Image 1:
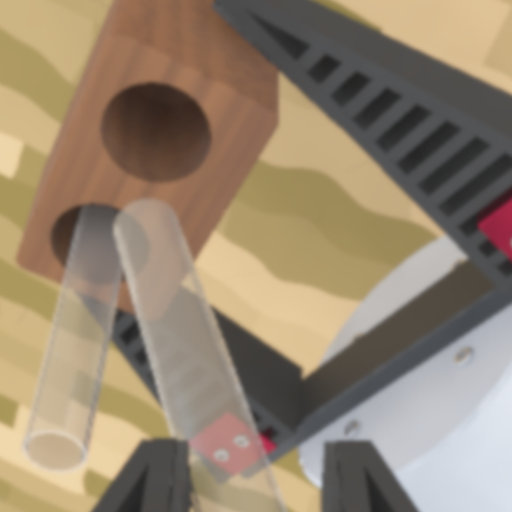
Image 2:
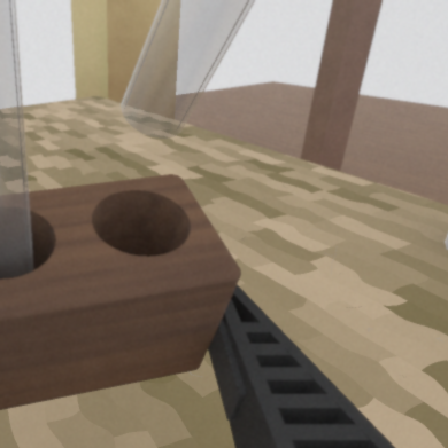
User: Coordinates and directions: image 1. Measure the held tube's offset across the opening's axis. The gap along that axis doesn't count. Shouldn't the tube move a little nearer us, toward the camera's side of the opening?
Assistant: Yes
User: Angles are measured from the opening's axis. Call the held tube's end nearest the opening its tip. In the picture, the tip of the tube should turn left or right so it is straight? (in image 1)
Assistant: right
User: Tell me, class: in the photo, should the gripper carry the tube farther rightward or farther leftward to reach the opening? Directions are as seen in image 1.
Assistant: It should carry it farther leftward.
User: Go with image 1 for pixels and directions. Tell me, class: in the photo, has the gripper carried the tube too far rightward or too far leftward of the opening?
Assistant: It has carried it too far rightward.
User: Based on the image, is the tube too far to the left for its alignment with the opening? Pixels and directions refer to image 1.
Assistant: No
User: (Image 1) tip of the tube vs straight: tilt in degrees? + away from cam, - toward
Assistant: +6°
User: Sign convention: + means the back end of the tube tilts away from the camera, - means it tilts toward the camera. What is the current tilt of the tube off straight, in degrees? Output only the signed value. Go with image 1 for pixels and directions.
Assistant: -6
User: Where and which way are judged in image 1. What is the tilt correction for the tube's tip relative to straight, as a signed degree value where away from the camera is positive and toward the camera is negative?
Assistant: -6°
